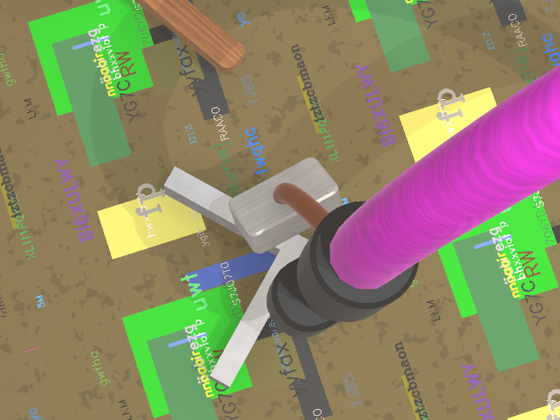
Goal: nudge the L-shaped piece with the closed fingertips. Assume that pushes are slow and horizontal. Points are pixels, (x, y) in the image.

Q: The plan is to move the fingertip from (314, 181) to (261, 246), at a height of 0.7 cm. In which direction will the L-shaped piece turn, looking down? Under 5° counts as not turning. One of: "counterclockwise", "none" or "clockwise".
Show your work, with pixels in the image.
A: In the image, it goes mostly down.
The center of mass is at (244, 266).
The push's line passes through the center of mass.
Pushing down, through the center of mass, slides it with almost no turn.
Answer: none
